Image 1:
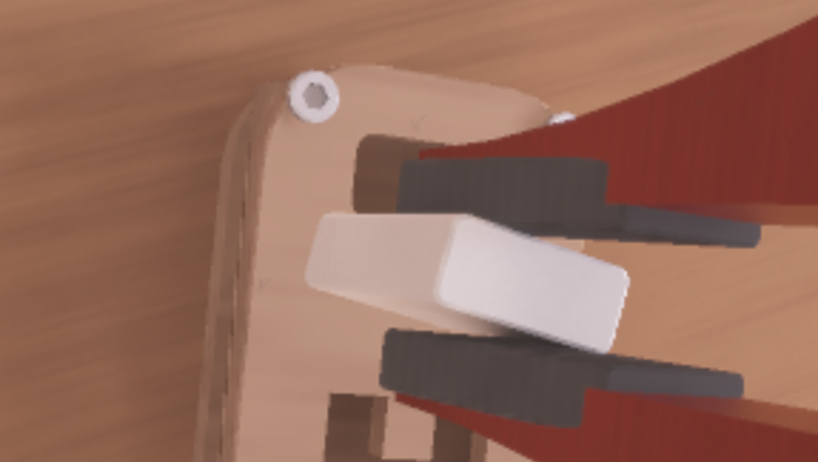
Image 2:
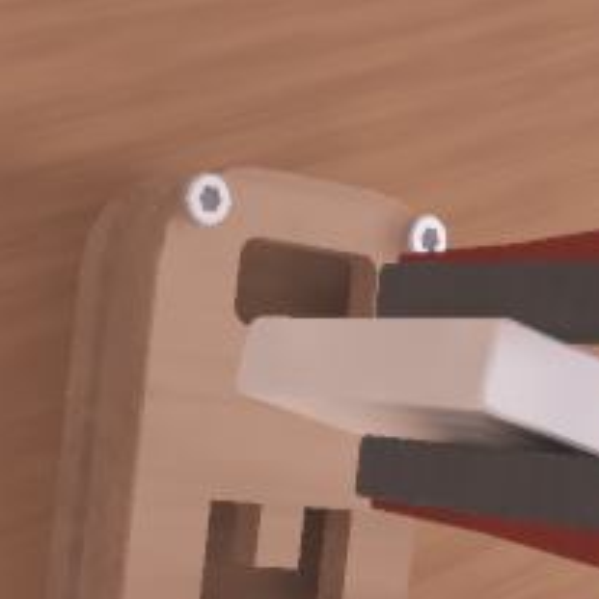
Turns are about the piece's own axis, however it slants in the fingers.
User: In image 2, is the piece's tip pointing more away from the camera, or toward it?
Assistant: away
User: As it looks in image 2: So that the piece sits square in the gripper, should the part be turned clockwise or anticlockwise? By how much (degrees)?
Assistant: anticlockwise, 10.9 degrees
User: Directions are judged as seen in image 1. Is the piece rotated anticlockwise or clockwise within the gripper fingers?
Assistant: clockwise
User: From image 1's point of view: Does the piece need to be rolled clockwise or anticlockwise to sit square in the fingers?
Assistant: anticlockwise
